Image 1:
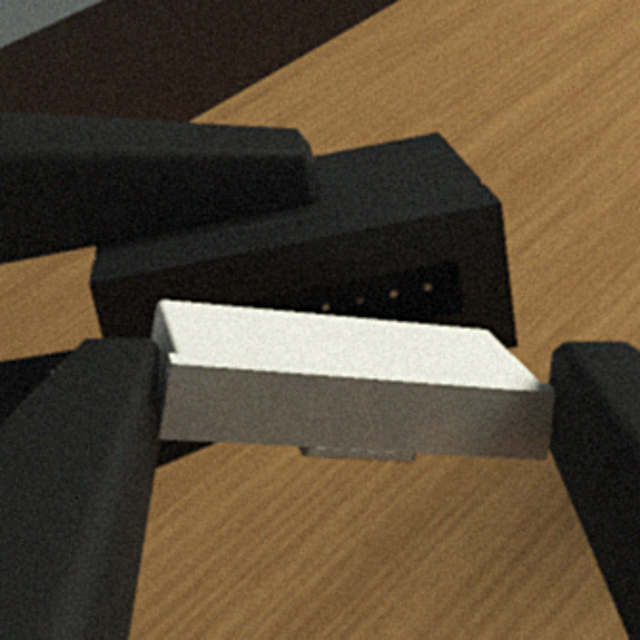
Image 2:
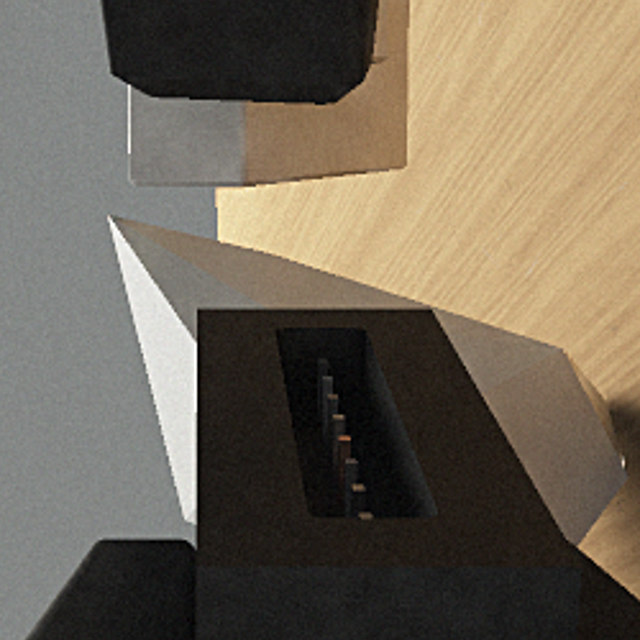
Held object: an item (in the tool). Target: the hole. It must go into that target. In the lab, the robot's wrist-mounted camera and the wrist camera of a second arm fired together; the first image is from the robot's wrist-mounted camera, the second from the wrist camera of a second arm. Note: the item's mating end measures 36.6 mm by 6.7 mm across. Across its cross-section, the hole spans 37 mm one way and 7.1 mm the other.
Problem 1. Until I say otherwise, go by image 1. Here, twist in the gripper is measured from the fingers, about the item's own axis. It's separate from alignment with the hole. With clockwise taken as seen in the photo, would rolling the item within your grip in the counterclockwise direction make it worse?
No
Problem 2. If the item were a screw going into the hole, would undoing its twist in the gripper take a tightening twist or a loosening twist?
It would take a loosening twist of 10 degrees.
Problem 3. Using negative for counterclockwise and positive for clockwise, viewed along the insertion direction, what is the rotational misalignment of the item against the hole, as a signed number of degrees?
+21°
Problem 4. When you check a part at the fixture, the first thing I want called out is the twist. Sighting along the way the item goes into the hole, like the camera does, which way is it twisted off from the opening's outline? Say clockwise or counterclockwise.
clockwise
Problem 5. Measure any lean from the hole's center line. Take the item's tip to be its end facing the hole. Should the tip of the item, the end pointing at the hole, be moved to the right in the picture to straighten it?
Yes
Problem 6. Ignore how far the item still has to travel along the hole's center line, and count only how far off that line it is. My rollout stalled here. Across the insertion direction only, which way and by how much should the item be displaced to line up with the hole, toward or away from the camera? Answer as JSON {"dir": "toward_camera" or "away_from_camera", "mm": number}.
{"dir": "away_from_camera", "mm": 4}
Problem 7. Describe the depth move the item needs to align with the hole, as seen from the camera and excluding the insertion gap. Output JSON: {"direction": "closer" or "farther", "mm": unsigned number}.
{"direction": "farther", "mm": 4}
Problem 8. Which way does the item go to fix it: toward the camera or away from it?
Away from the camera, 4 mm.
